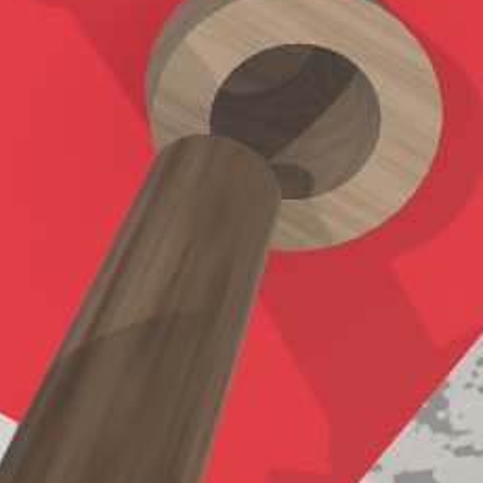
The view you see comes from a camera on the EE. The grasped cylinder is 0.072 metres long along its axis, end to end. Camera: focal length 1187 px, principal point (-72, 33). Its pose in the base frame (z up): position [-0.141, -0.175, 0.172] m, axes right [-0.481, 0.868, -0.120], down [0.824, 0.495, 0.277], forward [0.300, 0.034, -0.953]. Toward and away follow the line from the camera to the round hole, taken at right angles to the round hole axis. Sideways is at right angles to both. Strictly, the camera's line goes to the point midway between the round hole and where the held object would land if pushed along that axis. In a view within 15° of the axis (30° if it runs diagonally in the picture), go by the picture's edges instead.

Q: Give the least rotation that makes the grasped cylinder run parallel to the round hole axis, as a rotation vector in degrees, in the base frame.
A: [-11, -15, 0]
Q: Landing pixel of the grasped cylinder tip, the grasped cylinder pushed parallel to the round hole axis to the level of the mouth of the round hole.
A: (212, 181)
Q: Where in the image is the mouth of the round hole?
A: (294, 123)
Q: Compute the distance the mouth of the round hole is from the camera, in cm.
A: 11.2 cm
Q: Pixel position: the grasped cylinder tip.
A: (214, 189)
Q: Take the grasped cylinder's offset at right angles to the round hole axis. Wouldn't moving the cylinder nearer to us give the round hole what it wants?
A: Yes
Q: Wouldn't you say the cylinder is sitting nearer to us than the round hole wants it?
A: No
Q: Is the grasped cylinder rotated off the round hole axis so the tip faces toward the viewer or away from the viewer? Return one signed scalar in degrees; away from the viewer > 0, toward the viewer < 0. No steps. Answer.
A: -1
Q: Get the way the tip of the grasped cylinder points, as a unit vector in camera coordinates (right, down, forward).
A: [0.40, -0.38, 0.84]
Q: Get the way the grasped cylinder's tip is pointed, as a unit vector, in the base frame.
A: [-0.25, 0.19, -0.95]
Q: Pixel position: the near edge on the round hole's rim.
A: (267, 48)
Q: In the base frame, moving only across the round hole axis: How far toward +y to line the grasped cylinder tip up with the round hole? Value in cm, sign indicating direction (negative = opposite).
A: +0.3
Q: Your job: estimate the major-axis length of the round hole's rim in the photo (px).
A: 172 px
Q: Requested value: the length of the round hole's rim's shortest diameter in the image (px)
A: 155 px
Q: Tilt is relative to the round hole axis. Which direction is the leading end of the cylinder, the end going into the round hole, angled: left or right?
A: right
